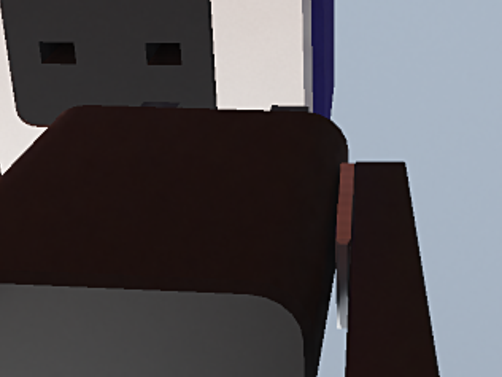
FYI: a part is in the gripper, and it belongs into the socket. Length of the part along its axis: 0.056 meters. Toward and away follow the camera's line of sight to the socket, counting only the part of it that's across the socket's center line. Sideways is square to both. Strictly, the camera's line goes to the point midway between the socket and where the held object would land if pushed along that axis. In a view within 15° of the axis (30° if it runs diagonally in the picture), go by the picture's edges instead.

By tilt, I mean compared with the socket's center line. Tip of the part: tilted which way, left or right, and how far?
3.4° to the right
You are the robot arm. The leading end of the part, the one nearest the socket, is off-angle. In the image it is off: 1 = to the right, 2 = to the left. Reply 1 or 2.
1
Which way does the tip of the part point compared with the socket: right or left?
Right
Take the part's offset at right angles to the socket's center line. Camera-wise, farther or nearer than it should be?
Nearer
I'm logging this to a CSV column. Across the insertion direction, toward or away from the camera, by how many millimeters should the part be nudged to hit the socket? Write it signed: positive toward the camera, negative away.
-17.7
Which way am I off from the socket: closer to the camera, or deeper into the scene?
Closer to the camera.
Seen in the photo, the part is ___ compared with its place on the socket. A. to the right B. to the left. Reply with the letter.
A
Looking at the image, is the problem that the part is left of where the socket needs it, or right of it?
It's right of it.
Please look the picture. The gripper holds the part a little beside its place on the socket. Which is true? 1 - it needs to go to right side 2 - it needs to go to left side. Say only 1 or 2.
2
